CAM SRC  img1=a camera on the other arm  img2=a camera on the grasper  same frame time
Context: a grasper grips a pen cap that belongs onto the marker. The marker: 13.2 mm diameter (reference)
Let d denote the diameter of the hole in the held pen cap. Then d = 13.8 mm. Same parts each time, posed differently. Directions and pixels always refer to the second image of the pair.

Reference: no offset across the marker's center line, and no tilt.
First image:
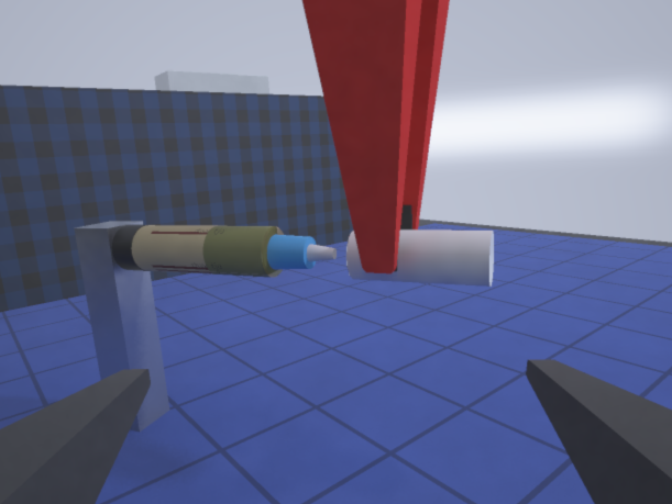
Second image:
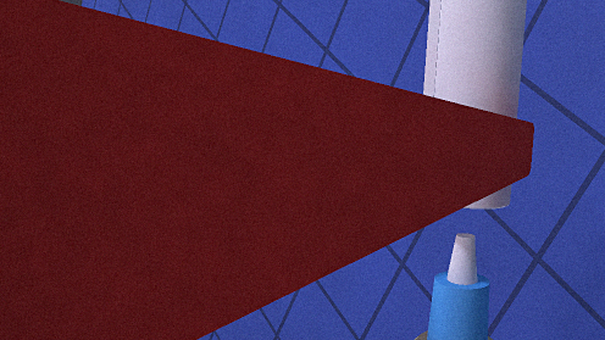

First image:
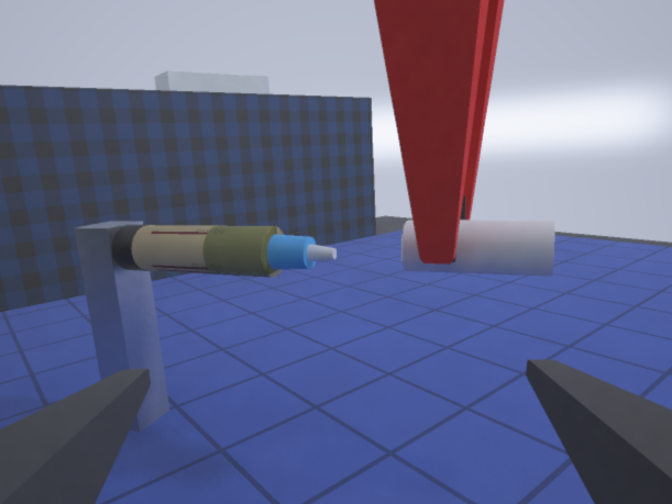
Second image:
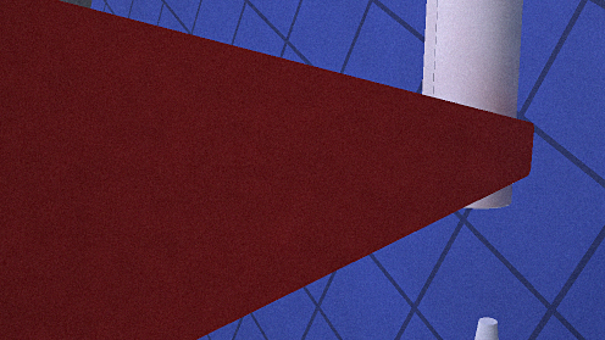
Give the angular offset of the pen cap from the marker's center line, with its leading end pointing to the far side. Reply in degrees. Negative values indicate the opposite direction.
0
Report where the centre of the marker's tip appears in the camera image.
(488, 321)
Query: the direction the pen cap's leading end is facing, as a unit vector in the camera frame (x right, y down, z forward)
[-0.05, 1.00, 0.06]

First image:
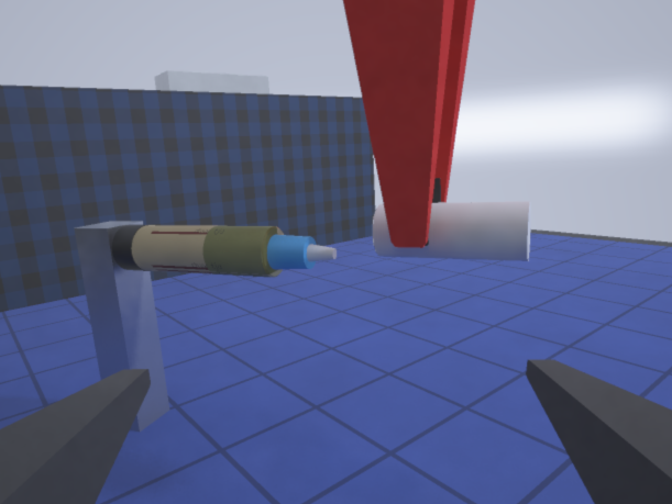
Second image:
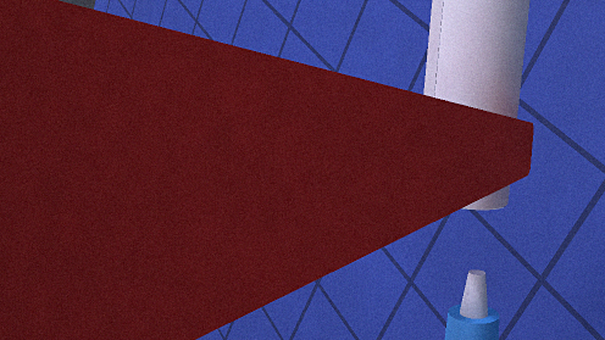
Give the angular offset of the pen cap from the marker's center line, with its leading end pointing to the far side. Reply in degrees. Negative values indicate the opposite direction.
2
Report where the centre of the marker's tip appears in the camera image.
(477, 272)
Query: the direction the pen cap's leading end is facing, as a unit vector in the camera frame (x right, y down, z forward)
[-0.10, 0.99, 0.10]

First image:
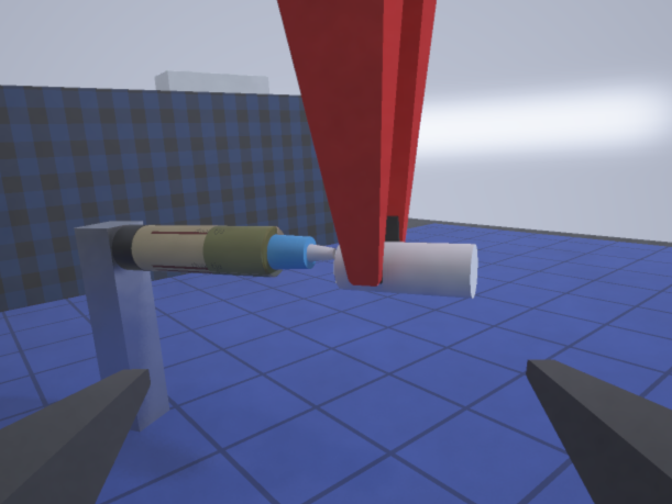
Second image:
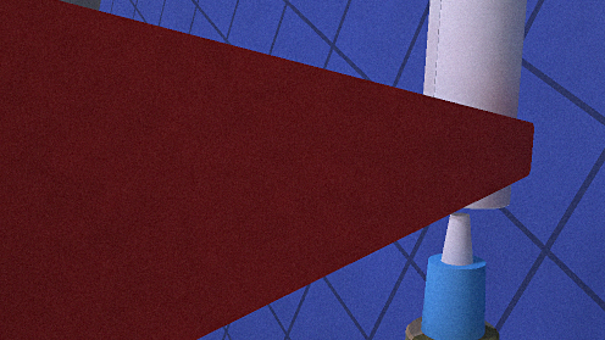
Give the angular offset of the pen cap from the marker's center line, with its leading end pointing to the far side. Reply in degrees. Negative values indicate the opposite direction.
1
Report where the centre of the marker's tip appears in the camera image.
(460, 214)
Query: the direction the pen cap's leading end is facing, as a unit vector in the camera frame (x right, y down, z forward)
[-0.08, 0.99, 0.07]
